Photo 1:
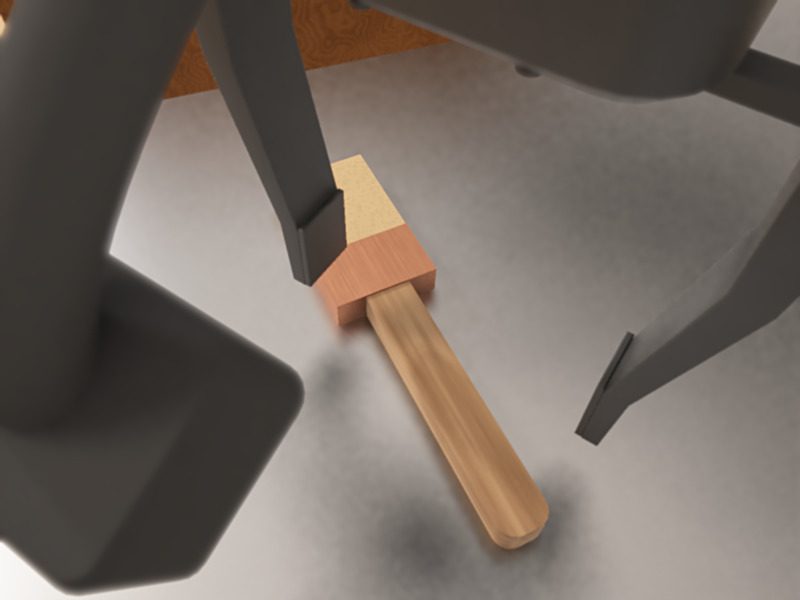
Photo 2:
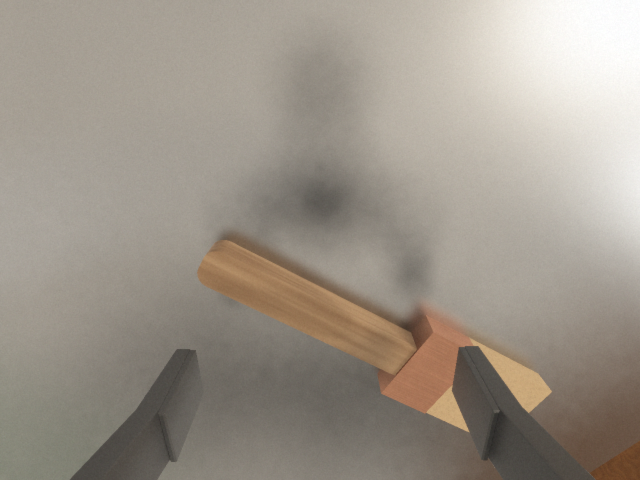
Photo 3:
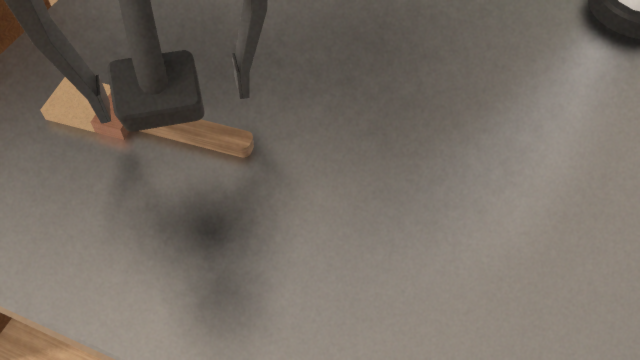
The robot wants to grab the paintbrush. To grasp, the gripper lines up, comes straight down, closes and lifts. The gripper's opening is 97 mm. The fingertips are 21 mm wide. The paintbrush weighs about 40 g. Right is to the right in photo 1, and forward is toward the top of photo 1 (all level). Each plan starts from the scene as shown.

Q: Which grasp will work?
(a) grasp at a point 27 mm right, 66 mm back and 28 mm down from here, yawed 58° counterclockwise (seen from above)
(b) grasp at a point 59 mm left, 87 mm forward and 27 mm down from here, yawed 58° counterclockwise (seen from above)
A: (b)
